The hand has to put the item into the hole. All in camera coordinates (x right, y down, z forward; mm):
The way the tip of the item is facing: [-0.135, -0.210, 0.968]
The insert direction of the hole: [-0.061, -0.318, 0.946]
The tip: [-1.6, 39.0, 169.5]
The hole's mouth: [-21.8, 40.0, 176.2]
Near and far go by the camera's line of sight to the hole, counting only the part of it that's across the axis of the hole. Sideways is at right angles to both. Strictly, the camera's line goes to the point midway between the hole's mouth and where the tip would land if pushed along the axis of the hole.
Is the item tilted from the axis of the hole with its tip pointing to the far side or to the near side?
Far side
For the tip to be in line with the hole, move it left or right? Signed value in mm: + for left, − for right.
19.7
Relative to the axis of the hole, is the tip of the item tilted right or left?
Left
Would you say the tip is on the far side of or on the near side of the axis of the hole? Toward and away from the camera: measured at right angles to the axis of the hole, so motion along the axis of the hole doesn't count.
Near side
